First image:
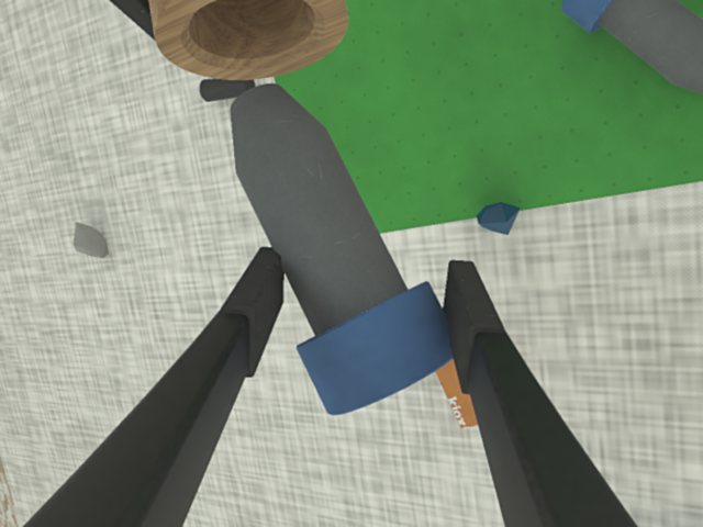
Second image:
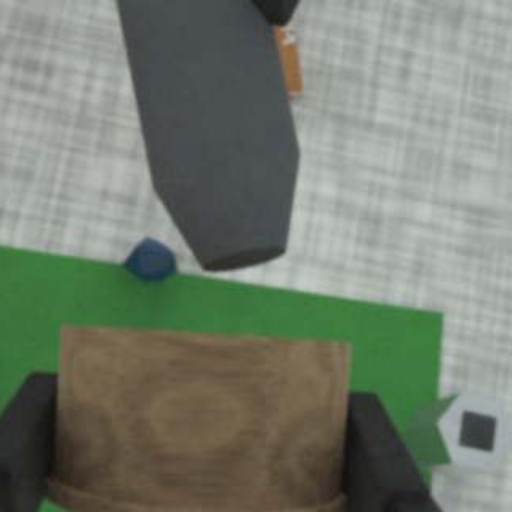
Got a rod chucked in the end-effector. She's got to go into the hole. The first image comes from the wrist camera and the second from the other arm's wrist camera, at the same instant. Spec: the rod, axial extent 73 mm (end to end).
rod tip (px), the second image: (244, 260)
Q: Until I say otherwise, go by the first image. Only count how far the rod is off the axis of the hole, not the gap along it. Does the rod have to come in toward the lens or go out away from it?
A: in
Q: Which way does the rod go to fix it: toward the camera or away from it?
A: Toward the camera, 7 mm.
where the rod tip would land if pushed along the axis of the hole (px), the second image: (239, 336)
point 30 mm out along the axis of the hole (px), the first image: (276, 162)
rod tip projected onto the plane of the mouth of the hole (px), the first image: (248, 52)
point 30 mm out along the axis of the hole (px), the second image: (218, 134)
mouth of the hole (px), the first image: (254, 35)
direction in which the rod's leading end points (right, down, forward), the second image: [0.19, 0.98, -0.07]
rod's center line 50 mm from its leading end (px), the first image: (349, 288)
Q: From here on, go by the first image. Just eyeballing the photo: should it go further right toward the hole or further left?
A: It should go further right.
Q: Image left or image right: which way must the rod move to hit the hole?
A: Image right
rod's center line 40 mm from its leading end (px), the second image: (194, 19)
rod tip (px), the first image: (256, 100)
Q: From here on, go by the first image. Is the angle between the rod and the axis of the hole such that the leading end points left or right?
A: left
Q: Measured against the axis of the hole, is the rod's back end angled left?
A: no
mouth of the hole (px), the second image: (205, 334)
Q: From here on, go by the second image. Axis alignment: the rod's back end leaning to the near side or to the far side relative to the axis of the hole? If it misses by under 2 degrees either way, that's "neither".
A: far side
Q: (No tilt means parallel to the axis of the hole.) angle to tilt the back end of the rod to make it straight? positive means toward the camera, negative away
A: +6°
